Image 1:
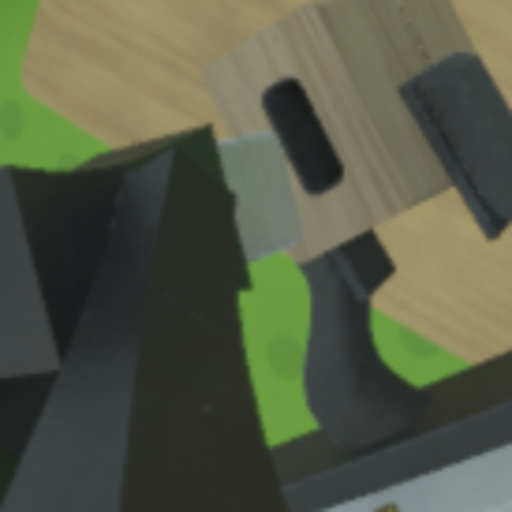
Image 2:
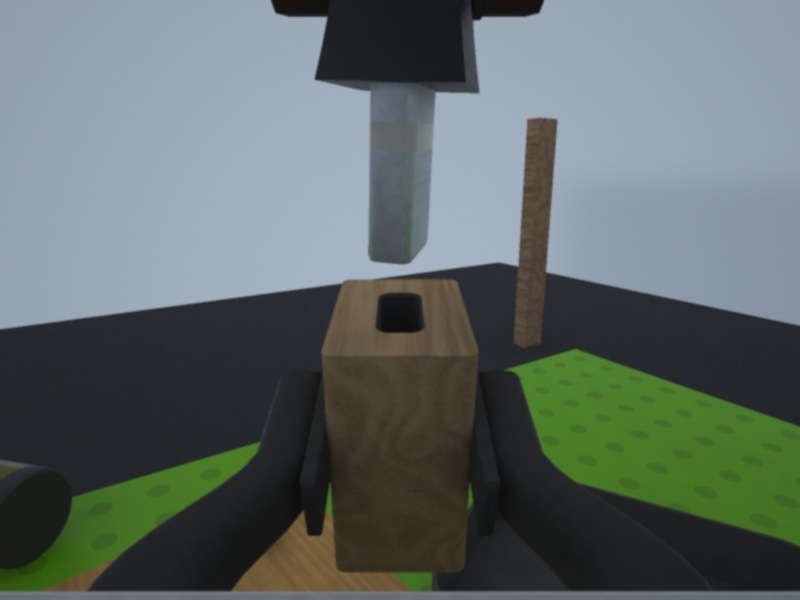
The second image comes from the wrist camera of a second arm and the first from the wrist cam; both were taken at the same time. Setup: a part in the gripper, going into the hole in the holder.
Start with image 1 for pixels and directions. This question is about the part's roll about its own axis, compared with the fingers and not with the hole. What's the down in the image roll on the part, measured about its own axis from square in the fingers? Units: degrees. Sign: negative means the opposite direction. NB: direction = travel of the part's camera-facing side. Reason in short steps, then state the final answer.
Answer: Across its tip, its midline runs from (259,135) to (286,243)
Square in the fingers, that would run from (249,139) to (297,240)
So it's rolled about 13° down in the image
So: +13

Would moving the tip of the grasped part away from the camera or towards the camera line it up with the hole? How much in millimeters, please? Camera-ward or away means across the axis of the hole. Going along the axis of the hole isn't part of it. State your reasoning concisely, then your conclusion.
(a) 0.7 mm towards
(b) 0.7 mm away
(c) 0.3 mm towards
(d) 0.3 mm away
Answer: Image 1: tip at (273,189), hole at (302,136)
Image 2: tip at (399,251), hole at (399,310)
Let g be the gap along the axis, d the offset away from image 1's camera, and s the offset downward in image 1
s ≈ 5.0 mm
In image 1 it looks 5.5 mm out along the axis: 0.55 g + 0.84 d - 0.02 s = 5.5
In image 2 it looks 8.3 mm out along the axis: 0.92 g + 0.05 d - 0.39 s = 8.3
Solving: g = 11.2 mm, d = -0.7 mm
So: b

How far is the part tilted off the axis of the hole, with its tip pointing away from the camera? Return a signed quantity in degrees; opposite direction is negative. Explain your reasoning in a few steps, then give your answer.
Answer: If it were straight, the part would be seen about 35° from end-on
It's seen about 34° from end-on
Its back end leans 35 - 34 = 1° towards the camera, so its tip points away from the camera
So: +1

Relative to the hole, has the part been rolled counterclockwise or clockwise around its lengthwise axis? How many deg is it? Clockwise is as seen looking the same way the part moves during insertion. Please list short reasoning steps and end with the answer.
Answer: Across its tip, its midline runs from (259,135) to (286,243)
Matched to the hole, that would run from (249,139) to (297,240)
So it's rolled about 13° clockwise
So: 13° clockwise

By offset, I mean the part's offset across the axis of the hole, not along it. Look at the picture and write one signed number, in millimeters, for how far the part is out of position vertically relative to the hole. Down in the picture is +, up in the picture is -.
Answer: +5.0 mm

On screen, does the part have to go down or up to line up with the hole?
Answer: Up

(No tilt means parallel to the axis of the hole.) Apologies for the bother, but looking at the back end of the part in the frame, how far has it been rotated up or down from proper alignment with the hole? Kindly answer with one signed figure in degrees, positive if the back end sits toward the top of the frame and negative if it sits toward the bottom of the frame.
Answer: +3°

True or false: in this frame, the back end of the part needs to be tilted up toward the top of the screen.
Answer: False
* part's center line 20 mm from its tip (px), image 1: (175,219)
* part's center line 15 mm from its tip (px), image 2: (403,136)
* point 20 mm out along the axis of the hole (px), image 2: (399,180)
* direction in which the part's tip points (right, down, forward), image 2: [-0.03, 0.94, 0.33]
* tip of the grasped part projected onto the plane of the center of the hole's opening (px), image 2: (399,324)
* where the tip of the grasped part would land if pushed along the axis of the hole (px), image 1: (319,171)

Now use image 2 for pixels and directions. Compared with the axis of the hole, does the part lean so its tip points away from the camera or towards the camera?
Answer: towards
